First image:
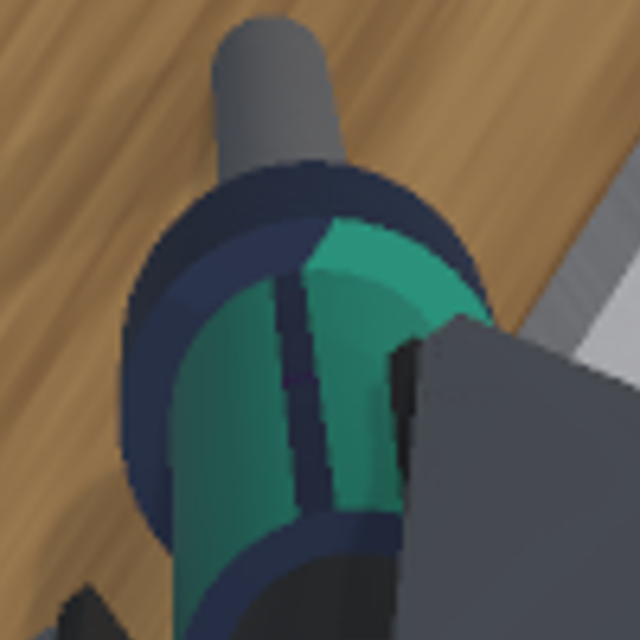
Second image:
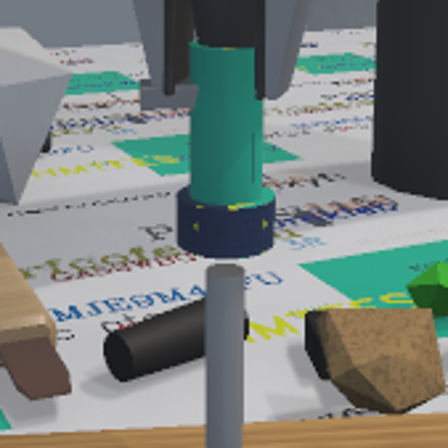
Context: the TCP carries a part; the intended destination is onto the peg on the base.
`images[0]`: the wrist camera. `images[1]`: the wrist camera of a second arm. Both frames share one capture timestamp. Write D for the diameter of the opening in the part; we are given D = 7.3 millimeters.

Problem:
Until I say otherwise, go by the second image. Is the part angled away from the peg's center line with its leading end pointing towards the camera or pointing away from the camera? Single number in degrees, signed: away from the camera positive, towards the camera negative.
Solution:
0
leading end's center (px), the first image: [307, 346]
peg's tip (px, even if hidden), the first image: [301, 308]
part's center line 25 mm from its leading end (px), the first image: [339, 579]
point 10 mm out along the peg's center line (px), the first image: [311, 386]
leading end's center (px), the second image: [225, 242]
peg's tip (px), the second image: [225, 270]
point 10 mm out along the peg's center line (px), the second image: [225, 214]
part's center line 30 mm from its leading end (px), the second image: [226, 68]
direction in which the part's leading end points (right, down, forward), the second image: [0.00, 0.97, 0.23]
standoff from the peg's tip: 5 mm
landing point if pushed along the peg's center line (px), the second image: [225, 270]
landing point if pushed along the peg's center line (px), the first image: [302, 310]
